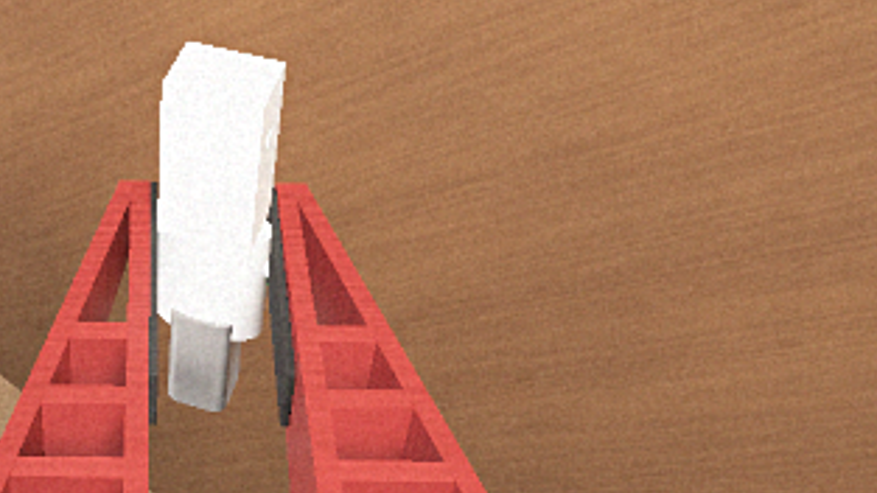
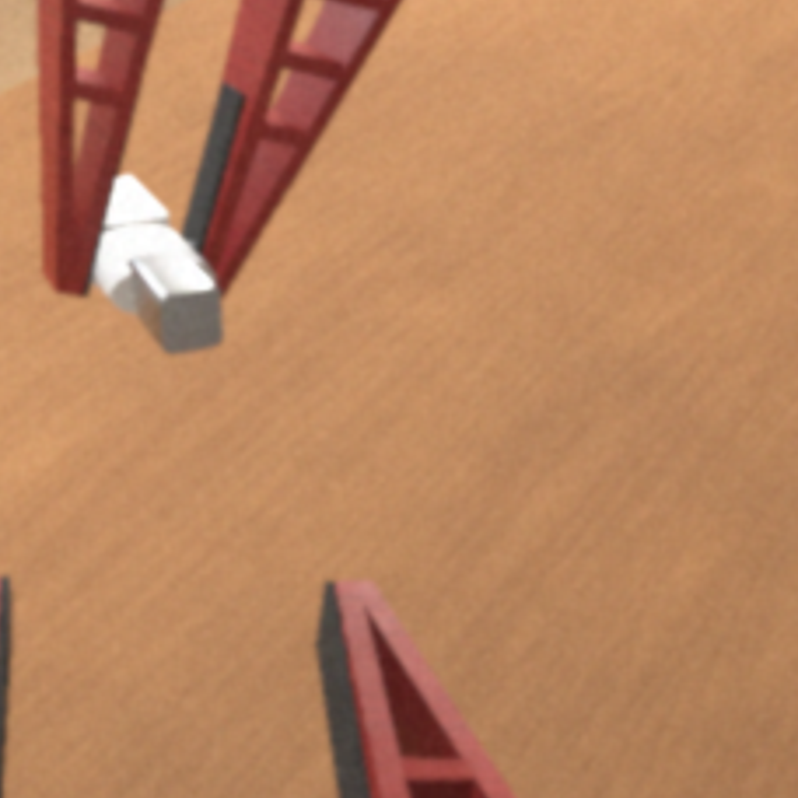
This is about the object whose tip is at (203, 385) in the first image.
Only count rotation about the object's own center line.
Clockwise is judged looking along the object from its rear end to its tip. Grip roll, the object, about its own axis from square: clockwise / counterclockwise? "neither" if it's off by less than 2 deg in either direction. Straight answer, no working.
Clockwise
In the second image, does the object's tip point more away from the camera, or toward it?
Toward
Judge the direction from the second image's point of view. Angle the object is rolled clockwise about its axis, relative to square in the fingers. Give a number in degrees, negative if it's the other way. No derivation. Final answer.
-20
